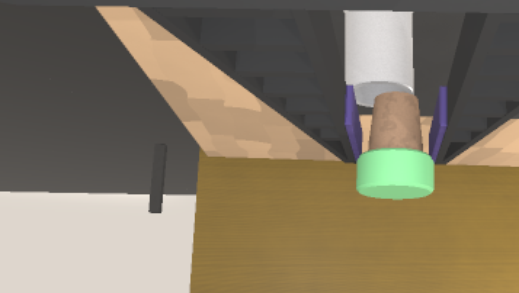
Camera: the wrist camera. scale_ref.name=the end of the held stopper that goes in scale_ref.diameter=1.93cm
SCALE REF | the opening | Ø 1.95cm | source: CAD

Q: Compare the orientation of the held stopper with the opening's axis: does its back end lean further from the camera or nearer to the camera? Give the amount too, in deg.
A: 0°

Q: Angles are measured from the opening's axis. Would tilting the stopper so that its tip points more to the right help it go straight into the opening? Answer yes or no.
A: no

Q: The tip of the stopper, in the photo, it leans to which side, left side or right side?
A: right

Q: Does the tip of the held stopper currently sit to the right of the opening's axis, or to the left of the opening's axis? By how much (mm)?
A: Right, 6.1 mm

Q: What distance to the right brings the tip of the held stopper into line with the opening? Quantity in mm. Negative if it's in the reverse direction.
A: -6.1

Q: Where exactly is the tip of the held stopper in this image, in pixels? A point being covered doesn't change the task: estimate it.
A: (396, 100)

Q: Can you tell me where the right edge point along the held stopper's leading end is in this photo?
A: (417, 100)

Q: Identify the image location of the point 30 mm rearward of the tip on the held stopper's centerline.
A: (395, 180)

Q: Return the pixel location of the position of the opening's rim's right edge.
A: (406, 94)

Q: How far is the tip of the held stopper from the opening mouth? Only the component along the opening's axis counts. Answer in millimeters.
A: 1.2 mm

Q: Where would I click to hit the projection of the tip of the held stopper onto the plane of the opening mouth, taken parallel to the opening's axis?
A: (396, 97)

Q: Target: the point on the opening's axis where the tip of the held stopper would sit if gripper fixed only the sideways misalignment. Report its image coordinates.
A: (379, 98)

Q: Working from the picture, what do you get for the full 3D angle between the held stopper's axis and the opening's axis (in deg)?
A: 2°
